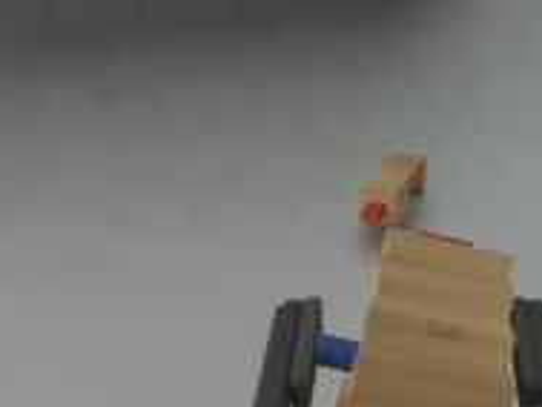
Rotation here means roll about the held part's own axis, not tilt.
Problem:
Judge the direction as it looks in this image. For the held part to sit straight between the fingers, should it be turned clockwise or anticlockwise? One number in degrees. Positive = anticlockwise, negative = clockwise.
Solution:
12
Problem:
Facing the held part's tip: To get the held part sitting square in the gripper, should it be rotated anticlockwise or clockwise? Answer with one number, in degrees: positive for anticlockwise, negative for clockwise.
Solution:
-12
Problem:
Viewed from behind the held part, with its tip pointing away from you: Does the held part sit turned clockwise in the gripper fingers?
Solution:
Yes
